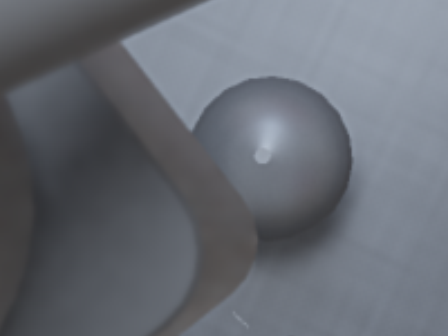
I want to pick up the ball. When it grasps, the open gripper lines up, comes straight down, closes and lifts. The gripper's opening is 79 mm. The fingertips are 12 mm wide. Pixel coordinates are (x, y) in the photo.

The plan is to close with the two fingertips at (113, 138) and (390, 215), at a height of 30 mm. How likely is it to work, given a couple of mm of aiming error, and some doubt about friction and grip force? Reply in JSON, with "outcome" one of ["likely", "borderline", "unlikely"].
{"outcome": "borderline"}
